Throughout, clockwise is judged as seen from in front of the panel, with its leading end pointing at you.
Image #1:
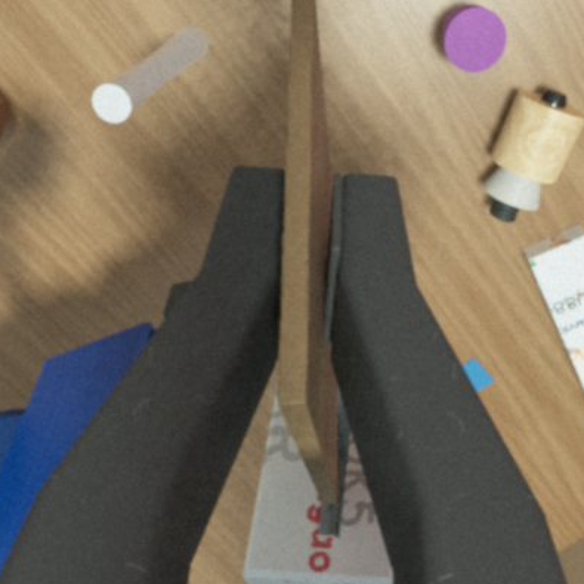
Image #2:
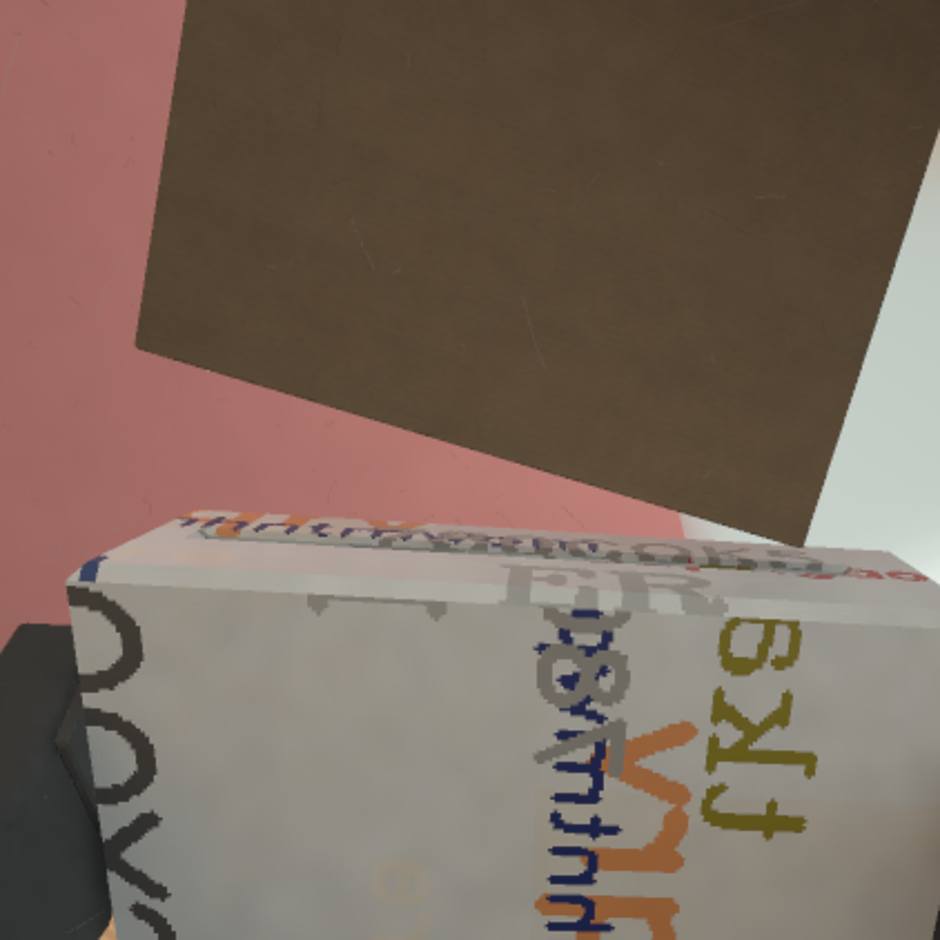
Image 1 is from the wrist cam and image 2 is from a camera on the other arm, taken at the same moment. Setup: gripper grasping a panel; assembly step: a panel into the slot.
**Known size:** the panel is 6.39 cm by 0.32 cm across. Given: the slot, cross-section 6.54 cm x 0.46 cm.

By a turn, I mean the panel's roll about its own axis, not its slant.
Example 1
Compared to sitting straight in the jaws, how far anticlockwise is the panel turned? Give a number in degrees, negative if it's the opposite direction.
-2

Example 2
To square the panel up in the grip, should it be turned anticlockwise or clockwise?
Anticlockwise
